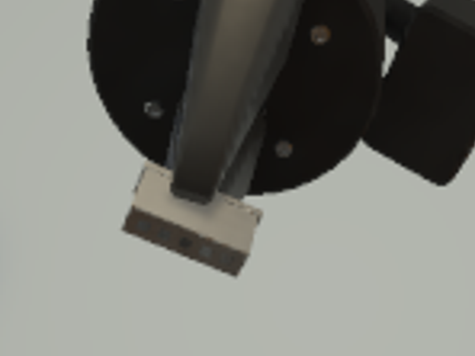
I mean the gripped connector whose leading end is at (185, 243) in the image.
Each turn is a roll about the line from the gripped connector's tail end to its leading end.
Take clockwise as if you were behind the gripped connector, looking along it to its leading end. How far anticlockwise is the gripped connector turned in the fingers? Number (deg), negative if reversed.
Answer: 8.8
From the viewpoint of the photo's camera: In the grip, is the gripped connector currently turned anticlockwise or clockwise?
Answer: clockwise
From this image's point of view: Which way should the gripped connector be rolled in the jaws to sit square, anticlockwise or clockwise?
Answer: anticlockwise
